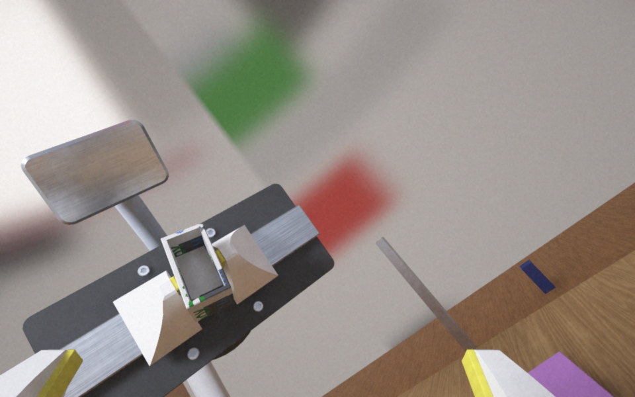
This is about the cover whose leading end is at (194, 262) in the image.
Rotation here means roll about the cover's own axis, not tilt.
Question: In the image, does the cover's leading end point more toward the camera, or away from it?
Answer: toward

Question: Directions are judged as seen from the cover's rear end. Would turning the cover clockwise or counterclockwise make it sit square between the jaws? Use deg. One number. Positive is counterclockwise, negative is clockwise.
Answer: -9

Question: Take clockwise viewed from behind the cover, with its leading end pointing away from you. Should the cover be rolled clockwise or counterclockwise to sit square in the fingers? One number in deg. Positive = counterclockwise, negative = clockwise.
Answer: -9

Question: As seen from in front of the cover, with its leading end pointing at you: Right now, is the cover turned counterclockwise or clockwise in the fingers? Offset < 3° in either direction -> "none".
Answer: clockwise
